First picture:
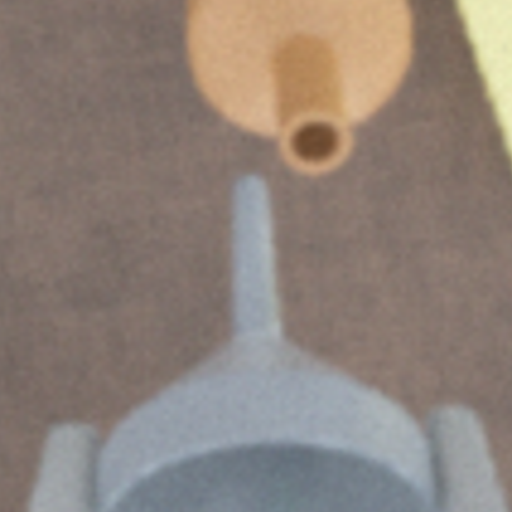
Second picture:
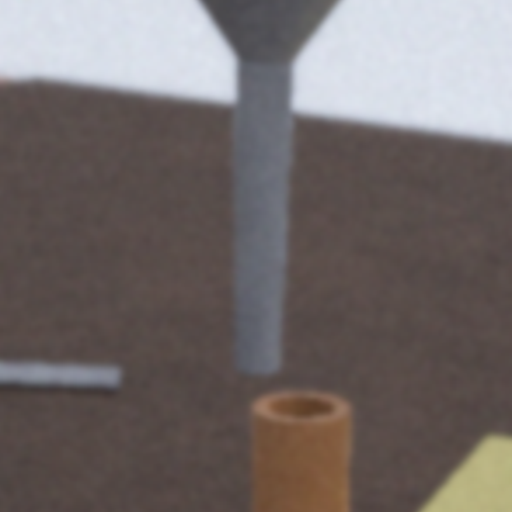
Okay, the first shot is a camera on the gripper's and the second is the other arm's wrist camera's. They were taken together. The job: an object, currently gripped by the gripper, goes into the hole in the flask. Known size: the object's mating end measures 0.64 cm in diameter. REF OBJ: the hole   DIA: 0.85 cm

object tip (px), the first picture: [249, 189]
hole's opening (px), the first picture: [315, 142]
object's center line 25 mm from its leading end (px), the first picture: [255, 295]
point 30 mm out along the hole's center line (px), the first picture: [332, 259]
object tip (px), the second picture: [257, 366]
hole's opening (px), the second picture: [301, 407]
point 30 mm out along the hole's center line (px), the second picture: [306, 163]
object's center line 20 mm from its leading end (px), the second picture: [261, 196]
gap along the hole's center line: 8 mm
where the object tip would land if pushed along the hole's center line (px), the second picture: [256, 433]
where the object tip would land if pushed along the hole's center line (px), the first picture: [247, 159]

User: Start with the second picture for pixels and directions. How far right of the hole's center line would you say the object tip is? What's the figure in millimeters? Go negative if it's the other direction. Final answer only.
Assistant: -5

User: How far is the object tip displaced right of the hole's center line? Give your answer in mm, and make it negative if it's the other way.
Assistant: -5

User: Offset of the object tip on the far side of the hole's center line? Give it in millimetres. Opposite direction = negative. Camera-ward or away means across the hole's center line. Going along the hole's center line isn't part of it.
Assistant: -10

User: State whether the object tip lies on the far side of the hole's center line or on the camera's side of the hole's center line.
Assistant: camera's side

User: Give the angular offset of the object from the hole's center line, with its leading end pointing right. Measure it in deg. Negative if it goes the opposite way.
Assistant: -1
